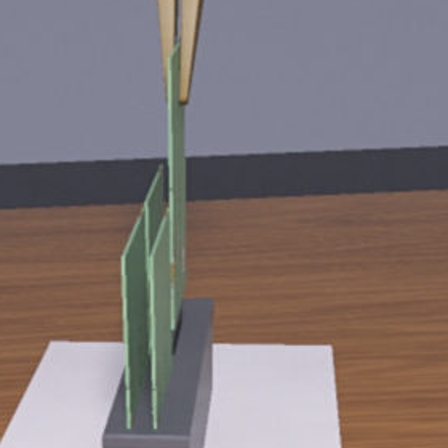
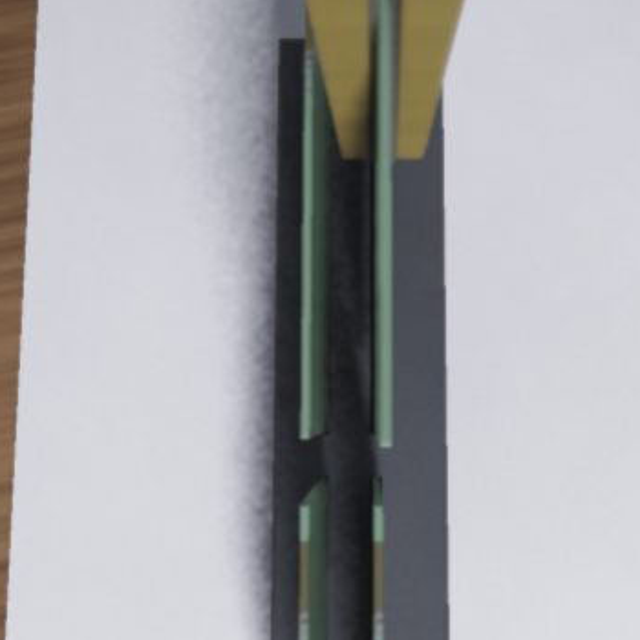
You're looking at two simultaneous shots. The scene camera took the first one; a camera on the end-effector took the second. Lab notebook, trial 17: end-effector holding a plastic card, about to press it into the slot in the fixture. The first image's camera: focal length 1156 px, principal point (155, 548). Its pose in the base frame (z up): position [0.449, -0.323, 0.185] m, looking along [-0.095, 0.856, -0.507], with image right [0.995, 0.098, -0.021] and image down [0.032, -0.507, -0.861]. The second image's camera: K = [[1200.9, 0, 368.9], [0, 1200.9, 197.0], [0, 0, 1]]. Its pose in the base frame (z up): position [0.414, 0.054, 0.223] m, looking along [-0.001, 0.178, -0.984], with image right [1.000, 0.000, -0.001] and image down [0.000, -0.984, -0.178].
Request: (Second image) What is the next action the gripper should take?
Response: It's lined up and straight, so slide it straight in.
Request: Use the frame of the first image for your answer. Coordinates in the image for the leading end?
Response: (179, 304)
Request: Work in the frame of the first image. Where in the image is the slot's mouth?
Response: (178, 327)
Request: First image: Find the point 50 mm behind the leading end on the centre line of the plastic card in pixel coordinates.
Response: (177, 161)
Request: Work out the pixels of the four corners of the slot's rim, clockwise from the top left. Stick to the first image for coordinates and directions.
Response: (182, 303), (186, 303), (174, 354), (170, 354)
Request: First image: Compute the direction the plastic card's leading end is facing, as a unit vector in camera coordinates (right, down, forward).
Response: [0.02, 0.86, 0.51]
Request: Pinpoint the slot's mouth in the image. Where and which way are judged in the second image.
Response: (376, 251)
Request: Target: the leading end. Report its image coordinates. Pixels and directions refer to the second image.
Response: (377, 244)
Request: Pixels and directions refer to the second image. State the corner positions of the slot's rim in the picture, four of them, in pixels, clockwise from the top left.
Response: (370, 82), (381, 82), (381, 429), (370, 429)
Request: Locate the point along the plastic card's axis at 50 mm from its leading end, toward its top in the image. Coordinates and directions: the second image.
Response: (380, 176)
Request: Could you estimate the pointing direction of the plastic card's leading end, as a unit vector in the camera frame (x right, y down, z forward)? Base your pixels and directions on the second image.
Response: [0.00, 0.18, 0.98]
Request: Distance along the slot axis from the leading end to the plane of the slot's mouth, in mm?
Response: 8.6 mm
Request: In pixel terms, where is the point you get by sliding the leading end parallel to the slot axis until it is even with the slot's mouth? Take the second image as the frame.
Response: (377, 252)
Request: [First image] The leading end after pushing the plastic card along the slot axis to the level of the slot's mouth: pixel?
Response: (179, 327)
